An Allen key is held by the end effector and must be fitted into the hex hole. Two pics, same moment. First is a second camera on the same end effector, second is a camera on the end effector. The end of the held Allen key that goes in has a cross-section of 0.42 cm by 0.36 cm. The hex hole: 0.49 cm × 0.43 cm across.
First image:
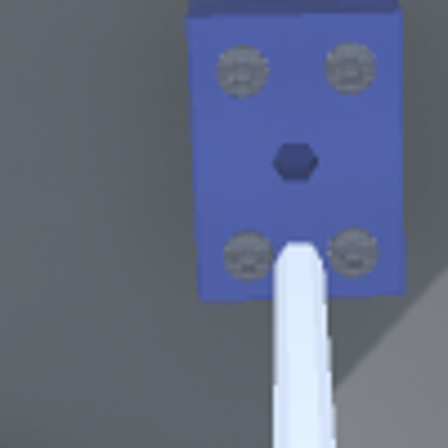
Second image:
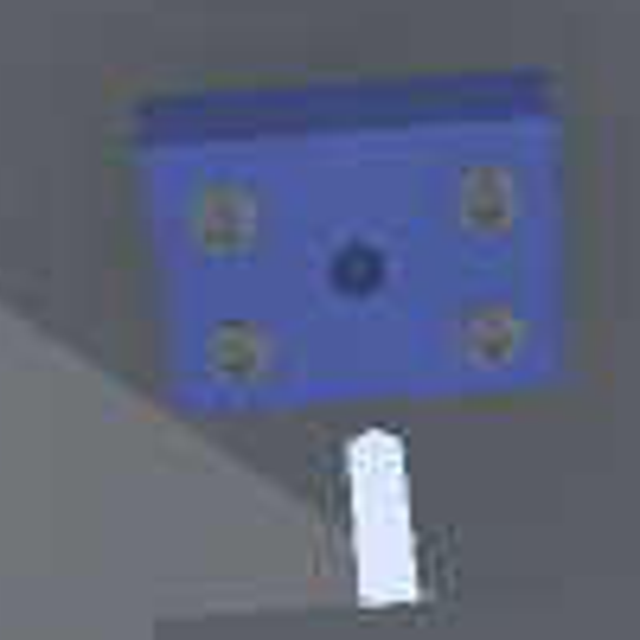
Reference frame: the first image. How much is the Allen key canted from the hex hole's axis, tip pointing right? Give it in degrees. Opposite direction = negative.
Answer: 0
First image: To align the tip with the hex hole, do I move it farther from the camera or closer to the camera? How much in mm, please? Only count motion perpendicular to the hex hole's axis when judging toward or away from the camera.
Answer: closer, 0.1 mm
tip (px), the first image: (299, 262)
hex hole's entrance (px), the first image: (295, 162)
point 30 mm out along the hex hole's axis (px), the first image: (299, 270)
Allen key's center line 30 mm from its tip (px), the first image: (303, 419)
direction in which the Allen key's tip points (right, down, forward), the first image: [-0.07, -0.28, 0.96]
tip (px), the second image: (375, 454)
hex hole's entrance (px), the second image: (357, 270)
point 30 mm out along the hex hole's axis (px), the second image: (378, 471)
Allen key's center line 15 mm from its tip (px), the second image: (386, 572)
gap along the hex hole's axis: 27.7 mm
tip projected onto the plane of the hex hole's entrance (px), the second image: (355, 270)
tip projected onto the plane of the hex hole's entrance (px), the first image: (295, 163)
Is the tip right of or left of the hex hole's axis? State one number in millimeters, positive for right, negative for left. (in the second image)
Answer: -0.1
